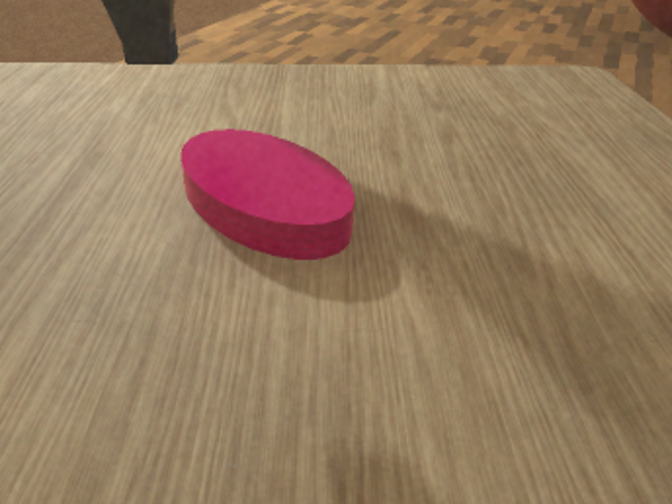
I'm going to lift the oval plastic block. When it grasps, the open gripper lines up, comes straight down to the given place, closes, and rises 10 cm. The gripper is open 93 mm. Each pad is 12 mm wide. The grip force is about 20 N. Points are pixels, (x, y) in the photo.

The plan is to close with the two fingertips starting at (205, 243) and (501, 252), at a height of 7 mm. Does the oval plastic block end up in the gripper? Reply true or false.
false
